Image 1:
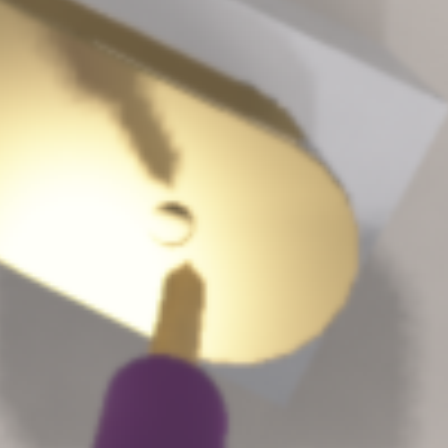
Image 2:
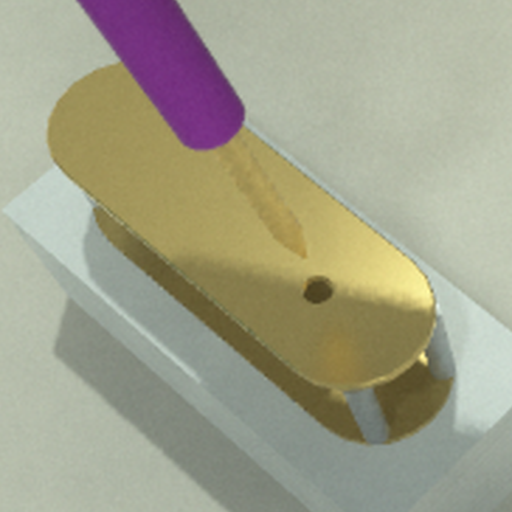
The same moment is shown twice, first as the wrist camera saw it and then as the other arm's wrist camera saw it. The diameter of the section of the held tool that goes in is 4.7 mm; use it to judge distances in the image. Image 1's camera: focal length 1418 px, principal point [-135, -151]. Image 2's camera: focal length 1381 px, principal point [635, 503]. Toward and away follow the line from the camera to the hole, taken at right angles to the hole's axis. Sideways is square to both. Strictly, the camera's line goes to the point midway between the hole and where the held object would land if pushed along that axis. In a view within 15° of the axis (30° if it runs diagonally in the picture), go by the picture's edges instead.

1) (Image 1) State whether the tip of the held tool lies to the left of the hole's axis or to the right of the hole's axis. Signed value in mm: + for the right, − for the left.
+0.5
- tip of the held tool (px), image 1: [187, 262]
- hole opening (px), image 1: [171, 224]
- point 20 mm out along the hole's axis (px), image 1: [192, 292]
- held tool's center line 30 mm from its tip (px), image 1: [169, 386]
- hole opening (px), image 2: [317, 289]
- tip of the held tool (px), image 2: [305, 257]
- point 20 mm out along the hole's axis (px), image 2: [290, 226]
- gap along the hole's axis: 11.2 mm
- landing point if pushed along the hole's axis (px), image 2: [320, 291]
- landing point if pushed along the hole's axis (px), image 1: [176, 226]
